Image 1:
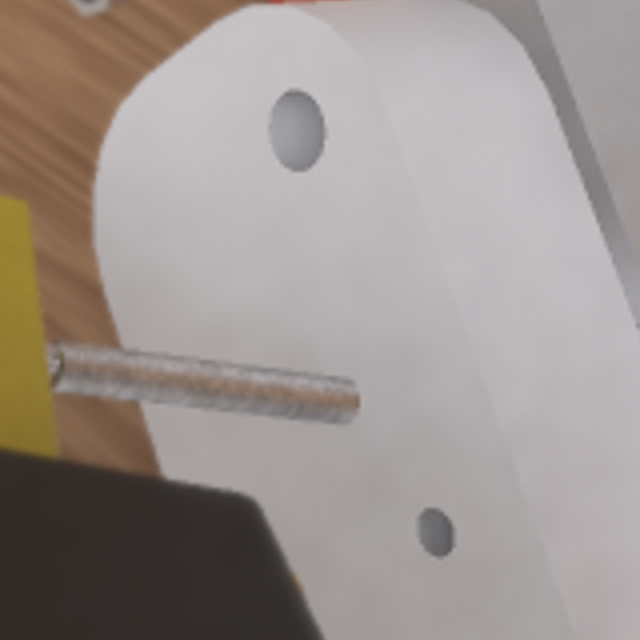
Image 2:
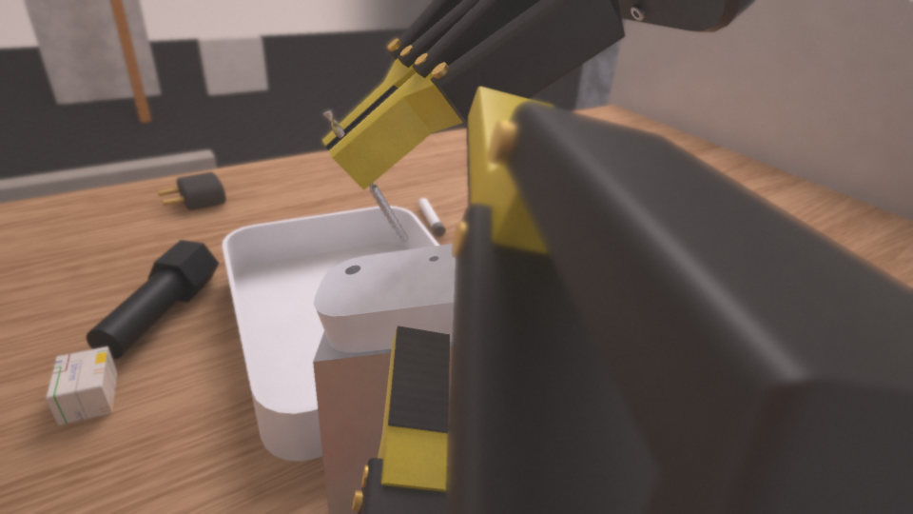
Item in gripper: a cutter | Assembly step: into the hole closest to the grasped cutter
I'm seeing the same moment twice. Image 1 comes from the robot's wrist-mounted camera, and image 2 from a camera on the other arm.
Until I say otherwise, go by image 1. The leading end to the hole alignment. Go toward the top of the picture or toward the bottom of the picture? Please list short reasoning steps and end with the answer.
Leading end at [348, 402], hole at [435, 532]
Gap along the axis ≈ 6.8 mm
Pushed straight in, it lands at [425, 387]
Its miss has a component of 143.9 px toward the top of the picture
Scale that way ≈ 15.53 px/mm
Offset = 143.9 / 15.53 = 9.3 mm
Answer: Down

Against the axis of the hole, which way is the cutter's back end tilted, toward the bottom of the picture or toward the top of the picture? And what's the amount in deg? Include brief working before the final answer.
Leading end at [348, 402]
20 mm back along its center line: [74, 368]
If it were straight, that would be at [93, 450]
The difference has a component of 86.2 px toward the top of the picture
At about 17.01 px/mm, that's 86.2 / 17.01 = 5.1 mm
Its back end leans asin(5.1 / 20) = 15° that way, so its leading end points toward the bottom of the picture
Answer: Up, 15°

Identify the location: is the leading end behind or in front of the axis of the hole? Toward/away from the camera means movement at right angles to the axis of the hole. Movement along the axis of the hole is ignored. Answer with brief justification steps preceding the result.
Image 1: leading end at [348, 402], hole at [435, 532]
Image 2: leading end at [405, 240], hole at [434, 258]
Let g be the gap along the axis, d the offset away from image 1's camera, and s the offset downward in image 1
s ≈ -9.3 mm
In image 1 it looks 3.0 mm out along the axis: 0.72 g + 0.69 d + 0.03 s = 3.0
In image 2 it looks 8.4 mm out along the axis: 0.86 g - 0.49 d - 0.17 s = 8.4
Solving: g = 6.7 mm, d = -2.2 mm
Answer: In front

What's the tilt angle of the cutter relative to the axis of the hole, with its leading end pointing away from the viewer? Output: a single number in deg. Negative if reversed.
-3
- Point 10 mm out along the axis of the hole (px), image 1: [320, 560]
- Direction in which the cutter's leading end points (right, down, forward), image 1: [0.91, 0.12, 0.41]
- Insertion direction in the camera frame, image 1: [0.86, -0.12, 0.50]
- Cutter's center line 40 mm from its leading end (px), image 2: [342, 137]
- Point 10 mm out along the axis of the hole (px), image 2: [427, 233]
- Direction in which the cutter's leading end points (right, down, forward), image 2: [0.43, 0.76, 0.49]
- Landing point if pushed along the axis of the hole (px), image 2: [409, 256]
